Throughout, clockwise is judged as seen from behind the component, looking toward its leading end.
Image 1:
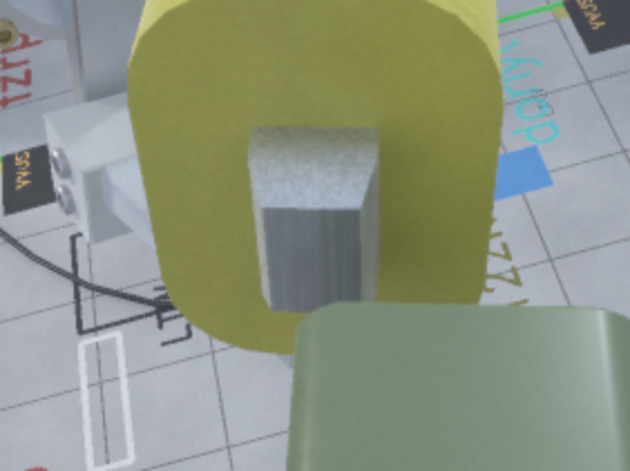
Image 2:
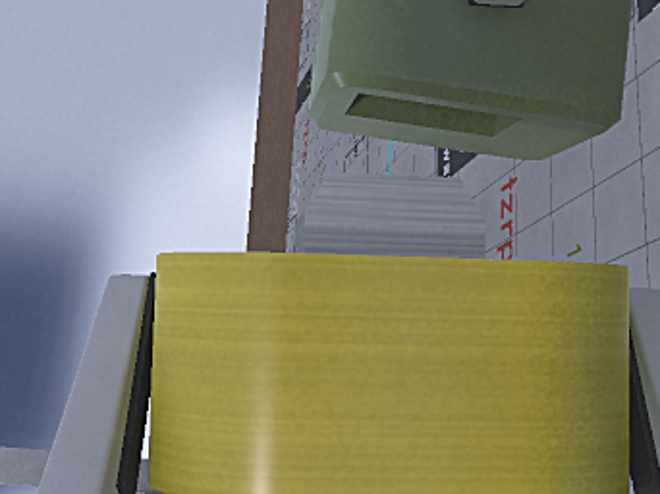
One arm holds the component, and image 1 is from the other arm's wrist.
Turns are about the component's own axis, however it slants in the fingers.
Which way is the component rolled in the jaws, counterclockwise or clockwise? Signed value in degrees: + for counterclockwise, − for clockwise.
-6
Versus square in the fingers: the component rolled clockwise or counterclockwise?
Clockwise
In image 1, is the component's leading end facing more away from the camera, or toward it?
Toward
